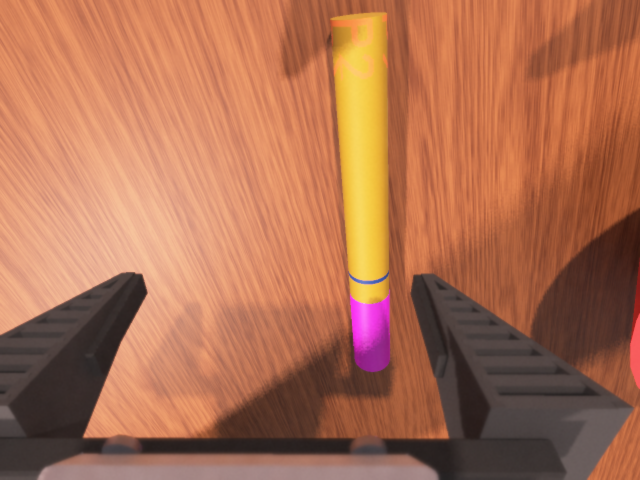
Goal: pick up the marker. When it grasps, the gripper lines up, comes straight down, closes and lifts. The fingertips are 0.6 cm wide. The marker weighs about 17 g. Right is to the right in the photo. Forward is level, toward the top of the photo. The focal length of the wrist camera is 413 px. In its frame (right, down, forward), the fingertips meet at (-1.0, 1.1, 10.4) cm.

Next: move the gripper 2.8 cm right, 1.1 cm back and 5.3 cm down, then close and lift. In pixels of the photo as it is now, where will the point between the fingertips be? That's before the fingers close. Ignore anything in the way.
(365, 218)

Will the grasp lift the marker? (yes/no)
yes

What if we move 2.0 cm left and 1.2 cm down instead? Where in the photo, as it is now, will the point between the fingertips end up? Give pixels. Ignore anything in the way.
(210, 255)

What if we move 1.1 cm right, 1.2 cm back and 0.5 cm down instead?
(323, 304)
